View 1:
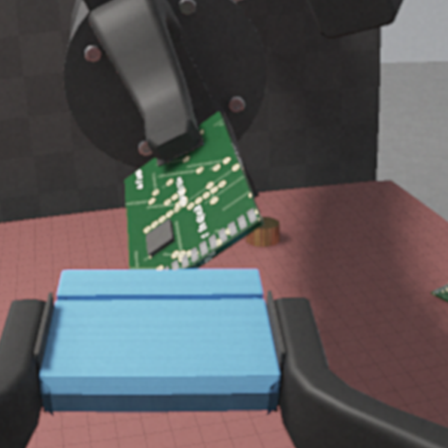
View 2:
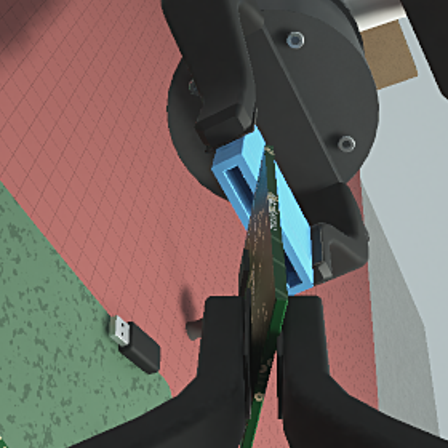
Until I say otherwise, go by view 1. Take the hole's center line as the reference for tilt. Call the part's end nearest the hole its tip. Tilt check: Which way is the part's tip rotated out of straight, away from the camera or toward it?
The tip is rotated 2° away from the camera.
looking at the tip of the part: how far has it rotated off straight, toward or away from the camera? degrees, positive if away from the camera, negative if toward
+2°
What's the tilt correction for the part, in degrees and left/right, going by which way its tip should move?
4° left
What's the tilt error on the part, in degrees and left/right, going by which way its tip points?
4° right
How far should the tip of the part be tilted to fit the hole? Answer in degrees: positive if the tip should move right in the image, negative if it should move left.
-4°
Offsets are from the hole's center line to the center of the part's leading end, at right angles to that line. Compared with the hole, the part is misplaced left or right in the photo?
Right
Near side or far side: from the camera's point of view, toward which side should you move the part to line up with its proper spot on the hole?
Far side
